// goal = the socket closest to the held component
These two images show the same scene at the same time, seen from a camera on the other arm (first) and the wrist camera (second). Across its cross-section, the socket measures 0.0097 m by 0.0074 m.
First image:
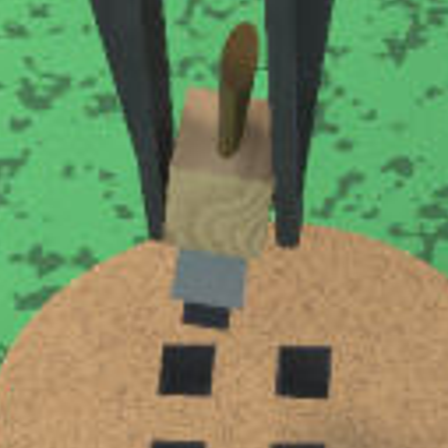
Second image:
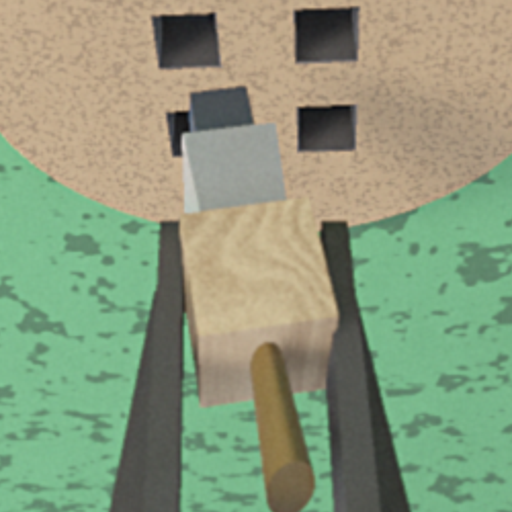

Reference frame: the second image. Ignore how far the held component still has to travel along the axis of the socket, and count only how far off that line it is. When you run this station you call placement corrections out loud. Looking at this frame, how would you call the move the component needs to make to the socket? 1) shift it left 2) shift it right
1

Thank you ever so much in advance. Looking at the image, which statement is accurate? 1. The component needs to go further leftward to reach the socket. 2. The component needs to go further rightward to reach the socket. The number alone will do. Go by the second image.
1

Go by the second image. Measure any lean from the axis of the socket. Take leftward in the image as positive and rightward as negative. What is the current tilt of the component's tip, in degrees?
9°

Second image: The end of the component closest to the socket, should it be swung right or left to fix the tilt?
It should be swung right.

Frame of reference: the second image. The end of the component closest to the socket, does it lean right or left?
It leans left.

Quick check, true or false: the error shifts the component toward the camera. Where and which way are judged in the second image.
True

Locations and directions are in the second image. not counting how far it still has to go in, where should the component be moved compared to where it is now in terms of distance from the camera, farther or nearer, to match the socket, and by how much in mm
farther, 1 mm
